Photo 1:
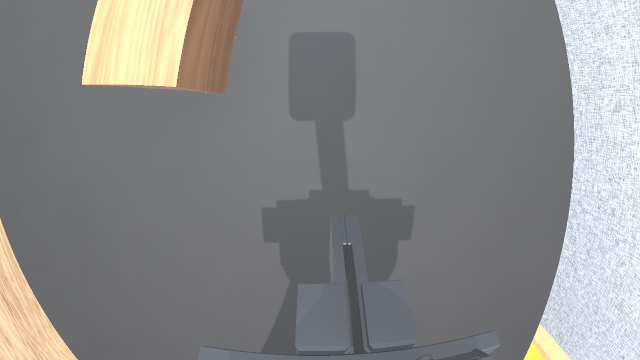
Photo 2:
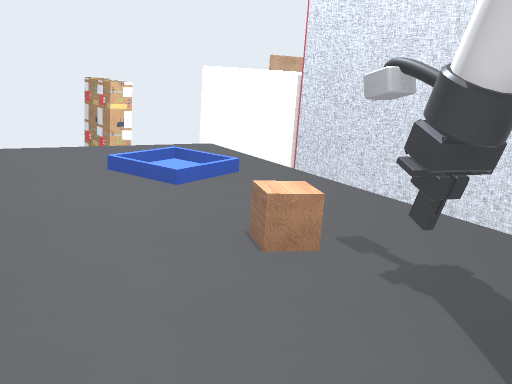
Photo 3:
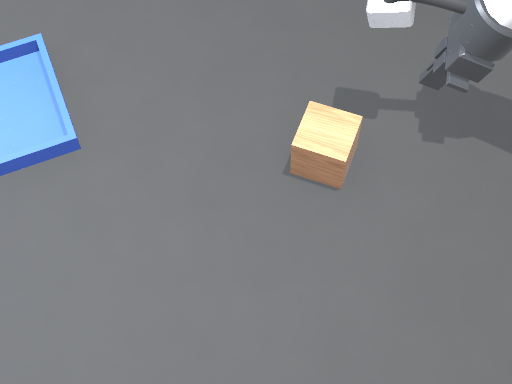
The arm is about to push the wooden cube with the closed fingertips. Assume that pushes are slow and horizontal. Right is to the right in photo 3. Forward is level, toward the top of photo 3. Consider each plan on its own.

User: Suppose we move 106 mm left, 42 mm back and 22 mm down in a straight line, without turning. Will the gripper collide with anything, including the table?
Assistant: Yes.

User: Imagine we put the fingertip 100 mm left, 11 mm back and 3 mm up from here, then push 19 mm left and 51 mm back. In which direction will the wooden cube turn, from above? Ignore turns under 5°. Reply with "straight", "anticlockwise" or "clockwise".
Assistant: anticlockwise

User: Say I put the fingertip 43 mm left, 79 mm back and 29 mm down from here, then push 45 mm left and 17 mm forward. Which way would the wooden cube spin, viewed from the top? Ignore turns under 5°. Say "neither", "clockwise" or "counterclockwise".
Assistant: counterclockwise

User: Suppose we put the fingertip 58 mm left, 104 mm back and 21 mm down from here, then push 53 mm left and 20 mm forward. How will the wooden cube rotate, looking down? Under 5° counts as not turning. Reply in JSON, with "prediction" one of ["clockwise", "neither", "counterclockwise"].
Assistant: {"prediction": "clockwise"}

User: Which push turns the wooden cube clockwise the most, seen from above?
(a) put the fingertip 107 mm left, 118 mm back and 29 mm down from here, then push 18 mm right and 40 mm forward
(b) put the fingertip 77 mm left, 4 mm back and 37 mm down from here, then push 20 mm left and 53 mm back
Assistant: (b)

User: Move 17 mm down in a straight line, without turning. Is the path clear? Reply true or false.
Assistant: true

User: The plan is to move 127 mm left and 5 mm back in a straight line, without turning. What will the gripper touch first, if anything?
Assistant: Nothing
